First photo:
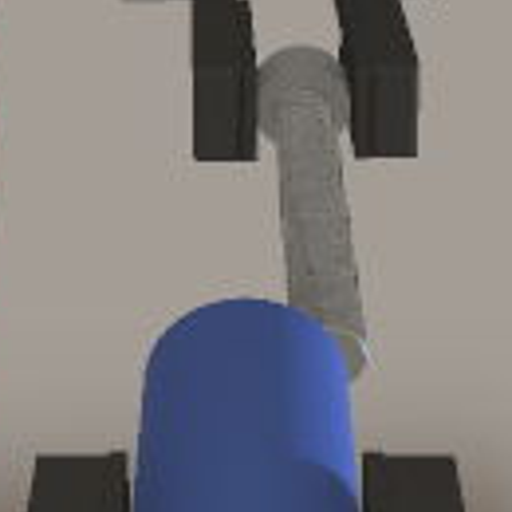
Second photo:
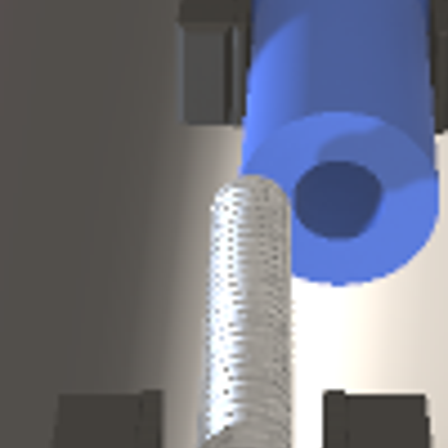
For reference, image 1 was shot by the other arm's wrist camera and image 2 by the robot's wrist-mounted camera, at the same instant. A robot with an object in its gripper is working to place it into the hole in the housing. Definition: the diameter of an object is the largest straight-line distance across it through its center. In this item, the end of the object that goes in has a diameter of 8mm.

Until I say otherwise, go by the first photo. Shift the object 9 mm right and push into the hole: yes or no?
No. That move goes the wrong way. Swing the object's back end 4° away from the camera, pivoting on its tip. Move the object 9 mm left. Then slide it straight in.
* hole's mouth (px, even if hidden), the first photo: (245, 385)
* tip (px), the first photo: (331, 360)
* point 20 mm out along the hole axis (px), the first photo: (245, 274)
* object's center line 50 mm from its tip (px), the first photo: (302, 104)
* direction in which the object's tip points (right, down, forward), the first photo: [0.03, 0.40, -0.92]
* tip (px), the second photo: (252, 208)
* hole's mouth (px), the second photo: (338, 200)
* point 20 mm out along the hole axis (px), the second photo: (338, 321)
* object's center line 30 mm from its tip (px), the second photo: (246, 385)
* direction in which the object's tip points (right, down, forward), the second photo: [-0.02, -0.29, 0.96]
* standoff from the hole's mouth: 3 mm
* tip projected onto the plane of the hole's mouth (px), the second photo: (253, 191)
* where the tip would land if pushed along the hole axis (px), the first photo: (332, 378)
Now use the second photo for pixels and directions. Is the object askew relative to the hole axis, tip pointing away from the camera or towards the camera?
away
